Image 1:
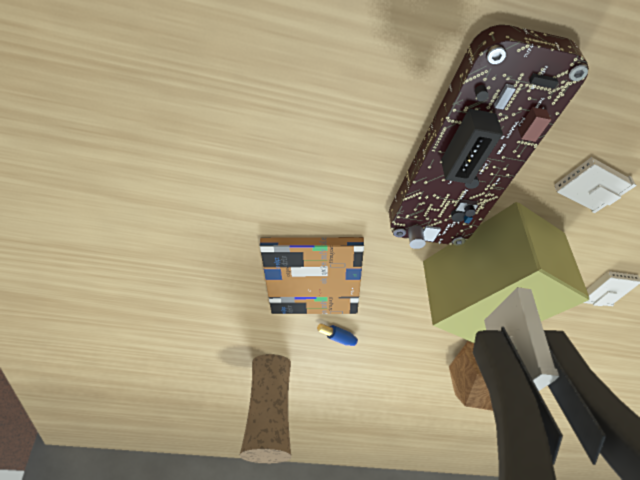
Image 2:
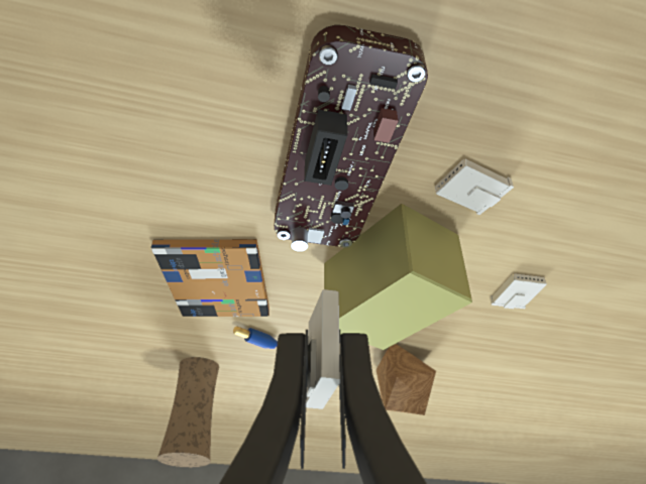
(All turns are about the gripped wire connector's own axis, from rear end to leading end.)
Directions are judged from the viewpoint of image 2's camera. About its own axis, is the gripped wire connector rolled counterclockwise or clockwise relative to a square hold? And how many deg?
clockwise, 13 degrees

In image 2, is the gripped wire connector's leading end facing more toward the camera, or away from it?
away

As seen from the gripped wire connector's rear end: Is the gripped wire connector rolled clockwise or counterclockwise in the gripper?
clockwise

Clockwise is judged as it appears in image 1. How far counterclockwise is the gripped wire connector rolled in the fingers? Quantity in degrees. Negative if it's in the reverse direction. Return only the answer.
-13
